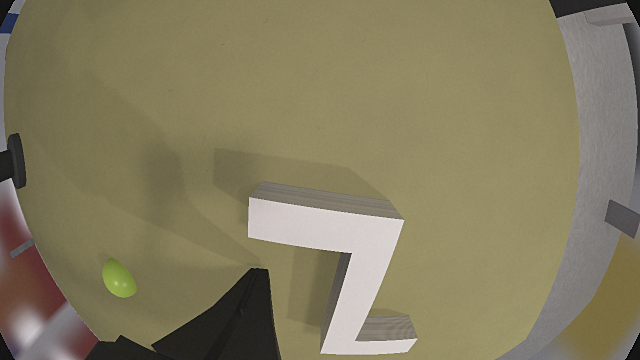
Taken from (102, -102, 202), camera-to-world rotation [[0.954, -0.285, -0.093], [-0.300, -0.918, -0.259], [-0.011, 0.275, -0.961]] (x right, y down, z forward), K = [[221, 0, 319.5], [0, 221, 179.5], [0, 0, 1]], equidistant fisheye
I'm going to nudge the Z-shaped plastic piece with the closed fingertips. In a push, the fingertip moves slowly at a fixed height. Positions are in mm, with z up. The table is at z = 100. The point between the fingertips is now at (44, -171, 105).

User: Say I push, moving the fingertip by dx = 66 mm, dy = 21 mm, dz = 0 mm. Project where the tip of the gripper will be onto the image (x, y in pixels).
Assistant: (364, 210)

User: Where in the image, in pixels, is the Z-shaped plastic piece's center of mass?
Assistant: (351, 291)

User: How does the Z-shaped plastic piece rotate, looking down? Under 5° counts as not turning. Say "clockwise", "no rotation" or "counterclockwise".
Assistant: clockwise
